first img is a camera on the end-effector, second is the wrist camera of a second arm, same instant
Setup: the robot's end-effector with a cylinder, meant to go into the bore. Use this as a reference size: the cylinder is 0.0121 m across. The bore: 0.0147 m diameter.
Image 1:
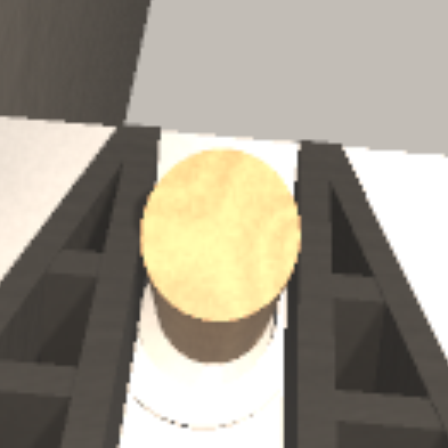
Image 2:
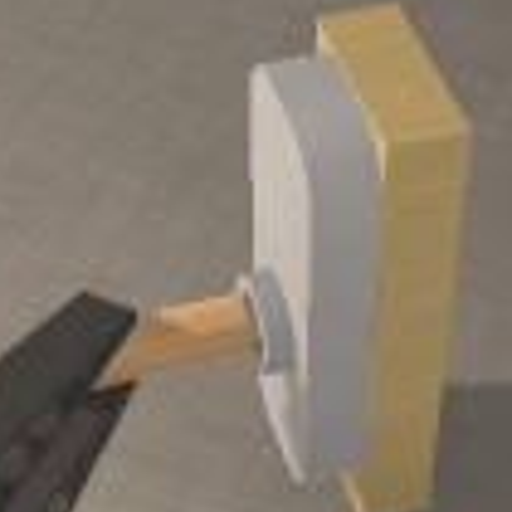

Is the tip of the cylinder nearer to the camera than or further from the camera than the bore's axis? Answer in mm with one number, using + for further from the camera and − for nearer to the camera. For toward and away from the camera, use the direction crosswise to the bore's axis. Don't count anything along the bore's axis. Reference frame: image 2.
0.0
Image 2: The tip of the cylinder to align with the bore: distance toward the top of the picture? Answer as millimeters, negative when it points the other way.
-1.0
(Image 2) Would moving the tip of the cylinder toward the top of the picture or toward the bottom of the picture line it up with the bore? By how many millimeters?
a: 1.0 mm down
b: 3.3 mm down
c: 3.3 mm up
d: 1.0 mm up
a
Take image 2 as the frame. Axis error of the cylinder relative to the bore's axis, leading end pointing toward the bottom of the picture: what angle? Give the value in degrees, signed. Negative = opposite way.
0
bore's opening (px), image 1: (206,306)
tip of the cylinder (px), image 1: (214,296)
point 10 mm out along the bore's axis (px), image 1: (207,294)
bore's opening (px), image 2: (252,325)
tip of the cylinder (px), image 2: (243,322)
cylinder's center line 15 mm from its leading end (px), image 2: (172,339)
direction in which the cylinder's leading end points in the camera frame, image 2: [0.94, -0.24, 0.24]
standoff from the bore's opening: 1.6 mm
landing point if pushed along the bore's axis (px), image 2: (251,320)
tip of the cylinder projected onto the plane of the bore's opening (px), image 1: (214,298)
